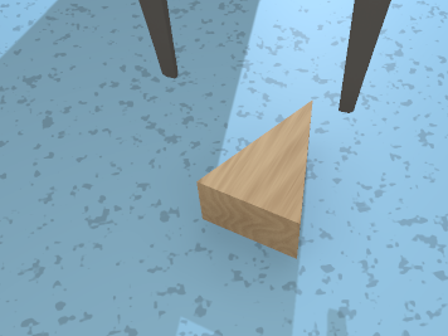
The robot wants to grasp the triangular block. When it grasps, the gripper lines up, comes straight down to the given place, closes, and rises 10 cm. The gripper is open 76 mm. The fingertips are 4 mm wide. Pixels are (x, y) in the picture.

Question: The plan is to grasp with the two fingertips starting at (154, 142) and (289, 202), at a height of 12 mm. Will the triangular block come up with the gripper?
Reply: No.
